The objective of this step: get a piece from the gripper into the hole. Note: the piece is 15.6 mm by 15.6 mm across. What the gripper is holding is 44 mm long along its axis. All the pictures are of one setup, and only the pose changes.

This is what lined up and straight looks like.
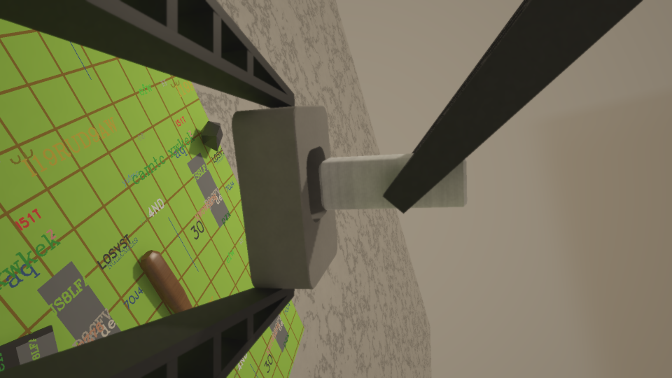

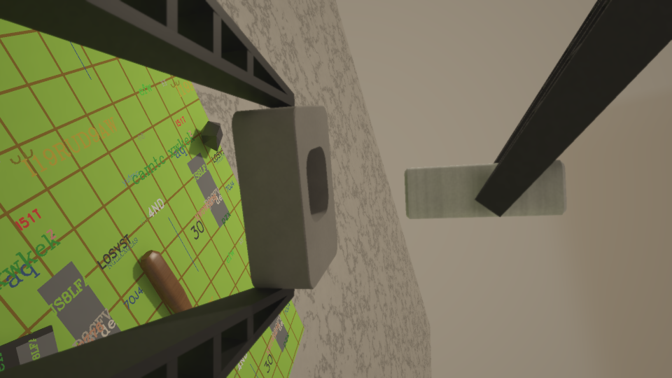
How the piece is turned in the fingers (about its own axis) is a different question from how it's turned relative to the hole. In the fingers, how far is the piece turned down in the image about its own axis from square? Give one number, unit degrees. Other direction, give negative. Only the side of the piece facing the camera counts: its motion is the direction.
0
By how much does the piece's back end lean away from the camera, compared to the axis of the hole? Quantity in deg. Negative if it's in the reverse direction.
0
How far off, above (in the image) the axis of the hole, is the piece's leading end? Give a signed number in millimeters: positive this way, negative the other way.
-4
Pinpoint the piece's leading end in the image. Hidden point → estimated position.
(406, 193)
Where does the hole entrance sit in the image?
(318, 183)
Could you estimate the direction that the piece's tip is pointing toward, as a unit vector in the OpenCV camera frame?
[-0.97, 0.04, 0.23]

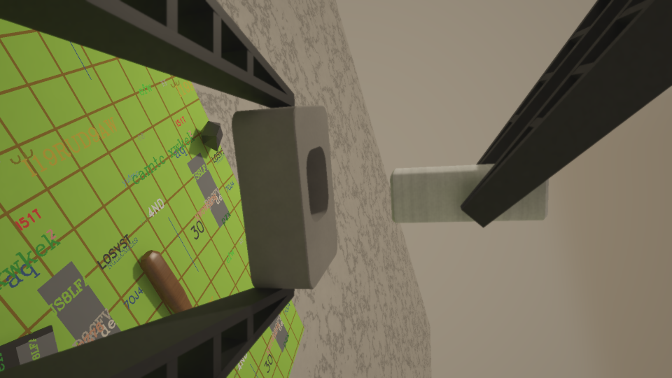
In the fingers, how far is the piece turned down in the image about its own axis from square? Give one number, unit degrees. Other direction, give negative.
0
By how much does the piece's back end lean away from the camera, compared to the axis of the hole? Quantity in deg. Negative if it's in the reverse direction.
1
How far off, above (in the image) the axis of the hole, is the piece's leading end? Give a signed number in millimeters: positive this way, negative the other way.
-5
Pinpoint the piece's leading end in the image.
(392, 195)
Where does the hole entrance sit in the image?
(318, 183)
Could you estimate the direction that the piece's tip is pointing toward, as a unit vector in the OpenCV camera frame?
[-0.98, 0.03, 0.21]

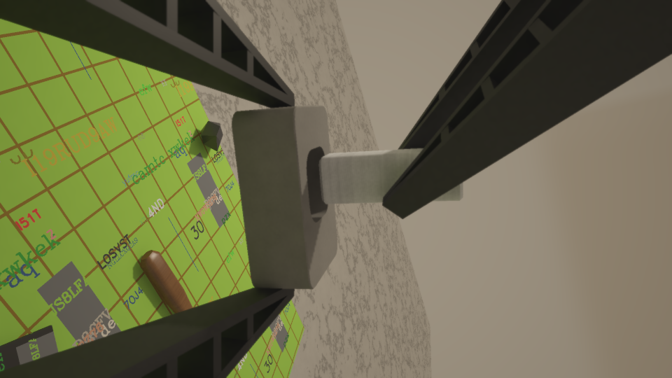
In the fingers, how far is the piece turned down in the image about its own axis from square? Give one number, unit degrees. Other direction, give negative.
-21
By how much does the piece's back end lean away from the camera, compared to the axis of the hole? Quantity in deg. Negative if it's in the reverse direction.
0
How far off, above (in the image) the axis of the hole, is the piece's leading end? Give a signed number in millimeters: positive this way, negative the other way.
2
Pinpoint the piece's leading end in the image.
(325, 178)
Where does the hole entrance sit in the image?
(318, 183)
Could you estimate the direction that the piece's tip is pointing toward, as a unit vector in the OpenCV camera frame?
[-0.97, 0.03, 0.23]

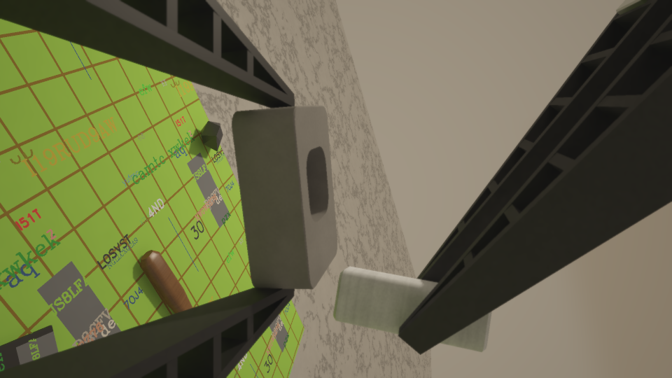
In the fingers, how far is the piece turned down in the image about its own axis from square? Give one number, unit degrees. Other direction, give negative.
-16
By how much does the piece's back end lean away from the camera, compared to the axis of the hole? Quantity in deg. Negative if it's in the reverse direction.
2
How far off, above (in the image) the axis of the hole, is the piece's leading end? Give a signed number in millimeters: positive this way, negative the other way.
-35
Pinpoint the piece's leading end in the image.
(340, 291)
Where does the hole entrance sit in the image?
(318, 183)
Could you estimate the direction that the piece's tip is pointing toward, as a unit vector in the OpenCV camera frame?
[-0.97, -0.15, 0.21]

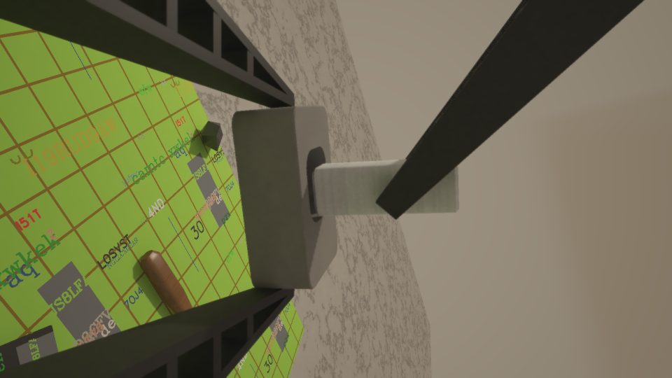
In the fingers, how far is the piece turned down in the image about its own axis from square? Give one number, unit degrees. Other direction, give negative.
0
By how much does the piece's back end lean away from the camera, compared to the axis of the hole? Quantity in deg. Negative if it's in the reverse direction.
0
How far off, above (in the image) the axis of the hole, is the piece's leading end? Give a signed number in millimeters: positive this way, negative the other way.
-2
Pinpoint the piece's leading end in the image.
(319, 189)
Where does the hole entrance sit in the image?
(318, 183)
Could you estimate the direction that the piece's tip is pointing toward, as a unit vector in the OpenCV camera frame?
[-0.97, 0.03, 0.23]

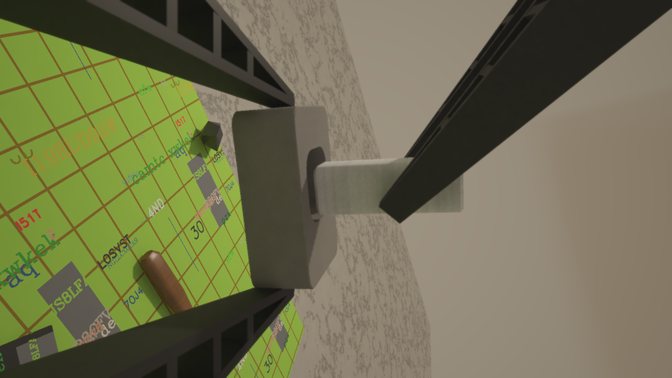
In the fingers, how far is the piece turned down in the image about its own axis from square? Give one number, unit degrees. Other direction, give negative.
-7
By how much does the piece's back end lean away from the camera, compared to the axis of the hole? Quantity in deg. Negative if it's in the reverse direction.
0
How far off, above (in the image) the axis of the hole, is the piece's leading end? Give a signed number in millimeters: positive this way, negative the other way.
-1
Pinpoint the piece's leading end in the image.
(320, 187)
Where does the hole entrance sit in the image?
(318, 183)
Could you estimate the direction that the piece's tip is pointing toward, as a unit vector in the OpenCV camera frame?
[-0.97, 0.03, 0.23]

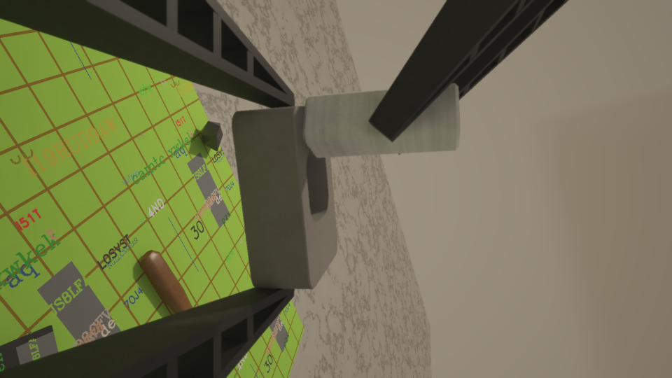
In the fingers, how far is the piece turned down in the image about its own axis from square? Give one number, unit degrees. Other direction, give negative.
-15
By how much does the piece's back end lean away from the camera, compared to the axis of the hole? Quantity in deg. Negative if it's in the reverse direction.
0
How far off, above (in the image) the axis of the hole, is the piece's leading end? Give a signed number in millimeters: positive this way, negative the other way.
18
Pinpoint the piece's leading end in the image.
(310, 127)
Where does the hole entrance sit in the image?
(318, 183)
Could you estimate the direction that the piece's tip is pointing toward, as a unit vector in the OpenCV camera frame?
[-0.97, 0.03, 0.23]
